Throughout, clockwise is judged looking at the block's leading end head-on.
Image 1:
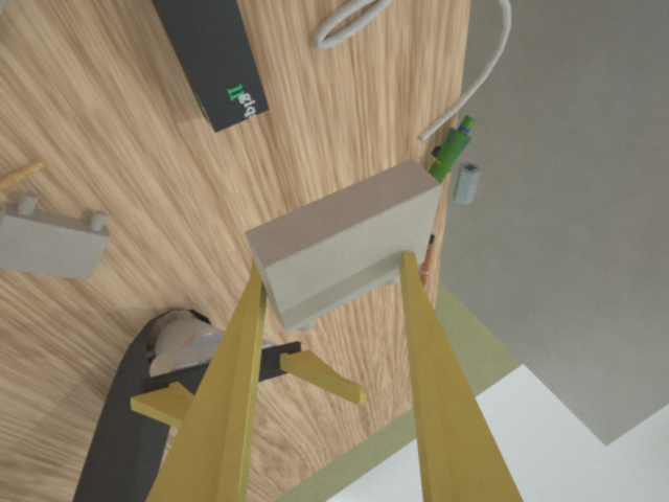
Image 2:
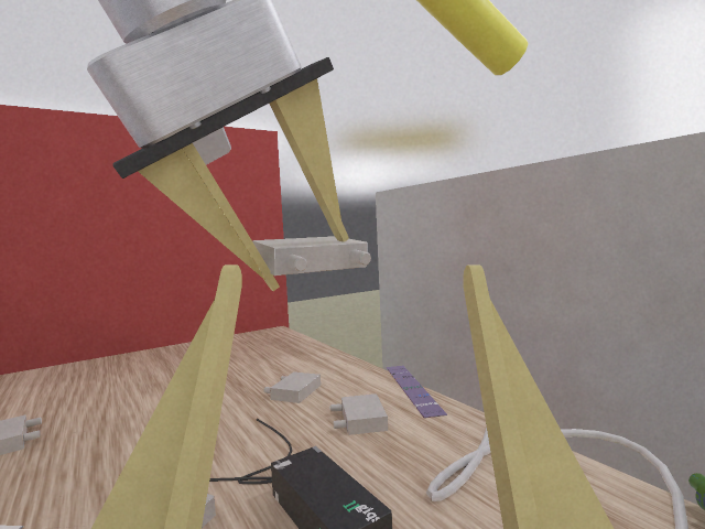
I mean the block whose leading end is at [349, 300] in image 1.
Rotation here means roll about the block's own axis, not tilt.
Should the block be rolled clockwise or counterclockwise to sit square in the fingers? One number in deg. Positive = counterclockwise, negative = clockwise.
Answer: 30

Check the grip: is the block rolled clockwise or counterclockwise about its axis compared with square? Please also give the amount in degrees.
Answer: Clockwise, 30 degrees
